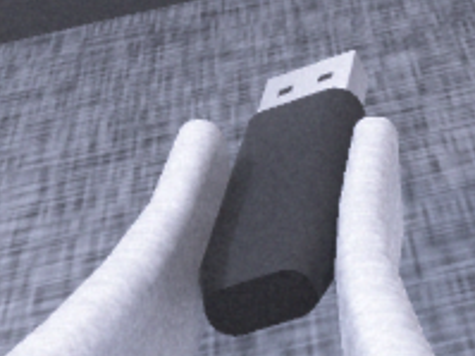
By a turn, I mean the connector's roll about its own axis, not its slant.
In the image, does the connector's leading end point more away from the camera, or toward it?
Away
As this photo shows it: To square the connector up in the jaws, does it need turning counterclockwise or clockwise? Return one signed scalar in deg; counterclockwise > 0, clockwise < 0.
-19
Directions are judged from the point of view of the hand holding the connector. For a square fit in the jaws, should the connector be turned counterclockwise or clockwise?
Clockwise
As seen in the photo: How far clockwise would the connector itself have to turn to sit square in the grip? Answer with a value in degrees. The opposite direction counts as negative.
19
